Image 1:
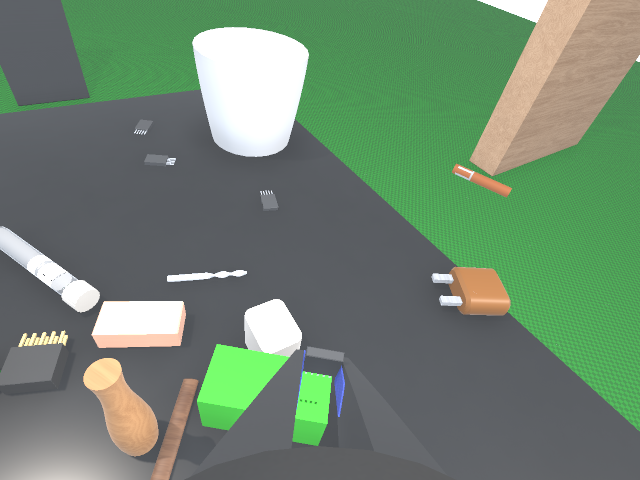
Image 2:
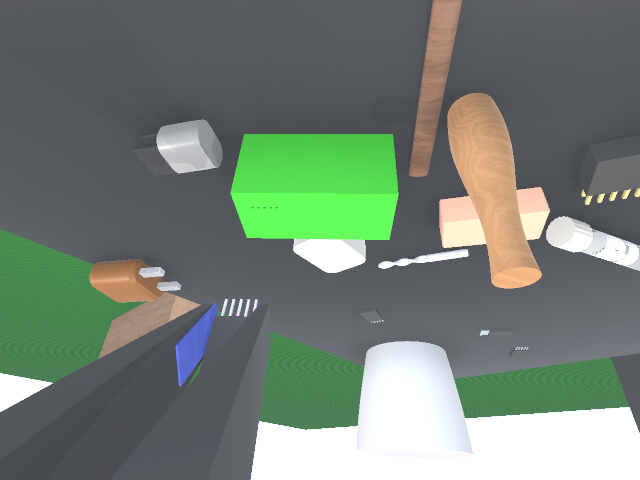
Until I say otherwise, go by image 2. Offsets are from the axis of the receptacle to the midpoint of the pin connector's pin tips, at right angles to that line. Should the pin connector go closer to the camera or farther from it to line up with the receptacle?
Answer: Farther
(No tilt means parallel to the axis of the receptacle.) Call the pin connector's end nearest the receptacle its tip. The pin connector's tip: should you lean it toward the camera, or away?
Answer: toward
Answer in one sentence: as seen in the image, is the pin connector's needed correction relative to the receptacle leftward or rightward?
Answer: Its needed correction is rightward.
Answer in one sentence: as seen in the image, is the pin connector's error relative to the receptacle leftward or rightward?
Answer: Its error is leftward.
